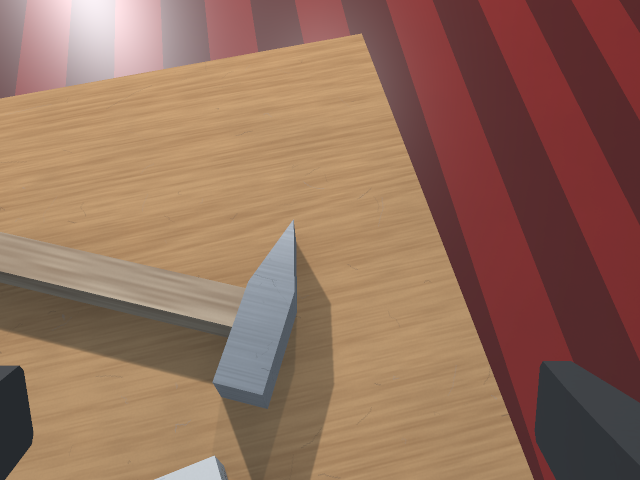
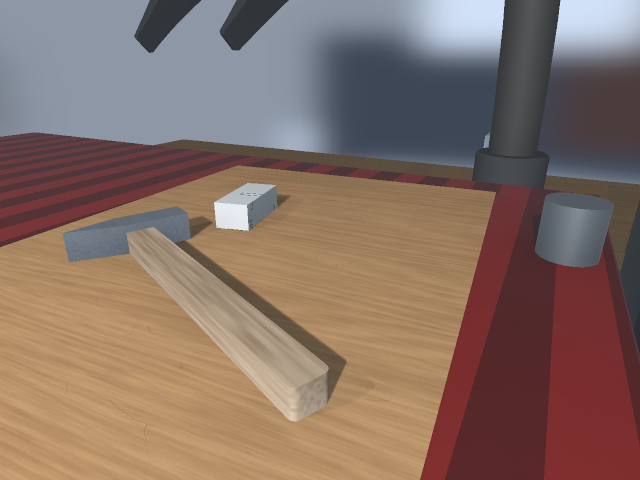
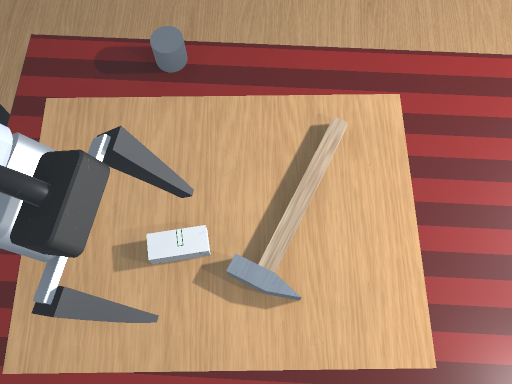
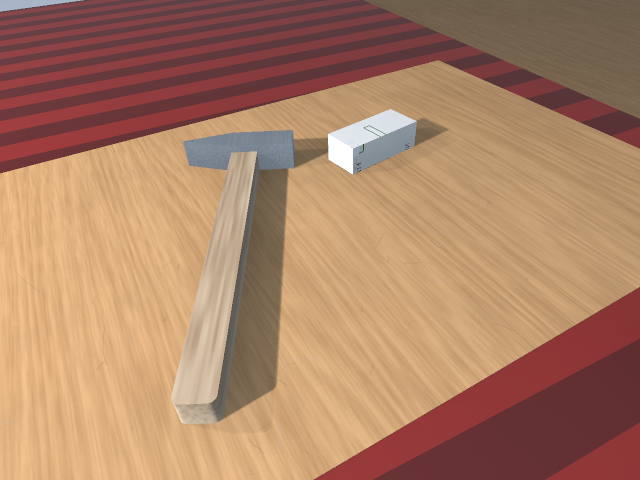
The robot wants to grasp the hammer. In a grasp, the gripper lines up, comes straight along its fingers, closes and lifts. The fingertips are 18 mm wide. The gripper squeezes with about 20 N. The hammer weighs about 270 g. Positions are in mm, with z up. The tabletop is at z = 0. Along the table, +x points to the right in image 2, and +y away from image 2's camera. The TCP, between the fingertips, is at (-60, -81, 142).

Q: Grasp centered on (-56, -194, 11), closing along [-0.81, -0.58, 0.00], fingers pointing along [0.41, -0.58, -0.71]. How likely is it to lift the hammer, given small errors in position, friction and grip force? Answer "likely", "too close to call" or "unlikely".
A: likely
